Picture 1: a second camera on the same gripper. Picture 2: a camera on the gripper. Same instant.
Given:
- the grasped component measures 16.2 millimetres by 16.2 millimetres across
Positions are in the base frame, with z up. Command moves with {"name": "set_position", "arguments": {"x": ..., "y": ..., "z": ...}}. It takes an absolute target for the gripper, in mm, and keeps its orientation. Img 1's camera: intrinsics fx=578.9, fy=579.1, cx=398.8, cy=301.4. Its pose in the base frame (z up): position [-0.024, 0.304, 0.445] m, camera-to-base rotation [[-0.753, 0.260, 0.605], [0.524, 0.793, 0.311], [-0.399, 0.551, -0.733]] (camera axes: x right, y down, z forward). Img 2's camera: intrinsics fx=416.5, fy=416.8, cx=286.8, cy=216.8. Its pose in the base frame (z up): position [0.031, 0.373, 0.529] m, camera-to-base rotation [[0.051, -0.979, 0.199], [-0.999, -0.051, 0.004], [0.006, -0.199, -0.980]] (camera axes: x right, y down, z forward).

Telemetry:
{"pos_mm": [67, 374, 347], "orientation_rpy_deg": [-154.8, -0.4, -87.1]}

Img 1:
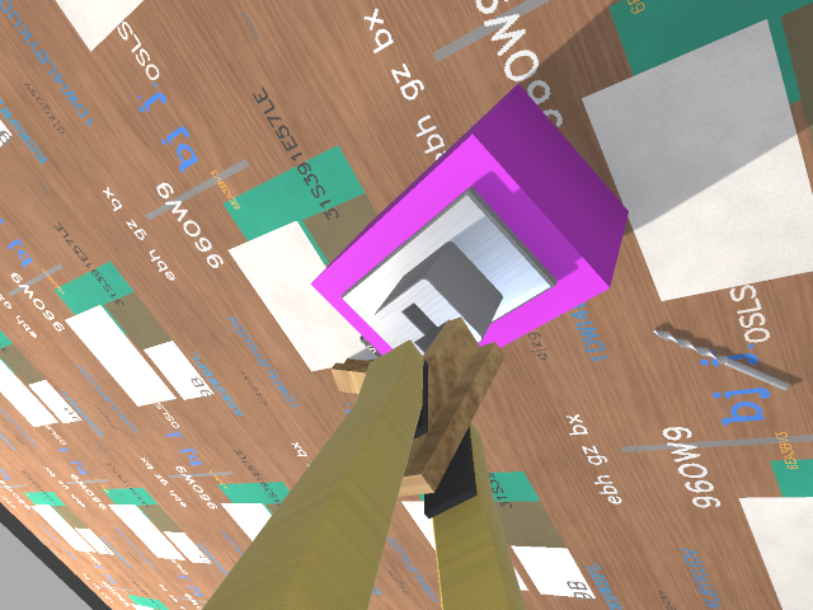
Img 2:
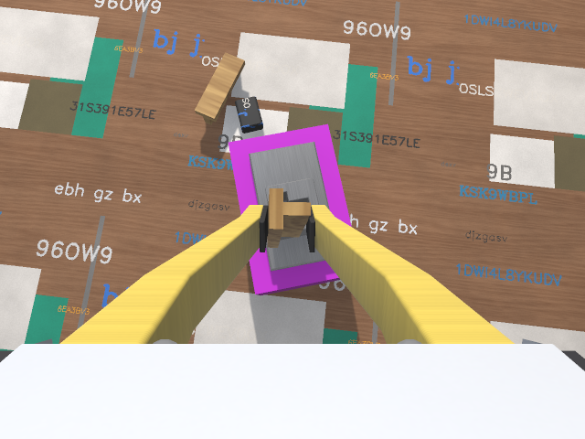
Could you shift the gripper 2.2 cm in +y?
{"name": "set_position", "arguments": {"x": 67, "y": 396, "z": 347}}

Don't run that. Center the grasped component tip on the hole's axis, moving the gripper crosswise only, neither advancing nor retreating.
{"name": "set_position", "arguments": {"x": 83, "y": 369, "z": 347}}

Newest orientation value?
[-154.8, -0.4, -87.1]
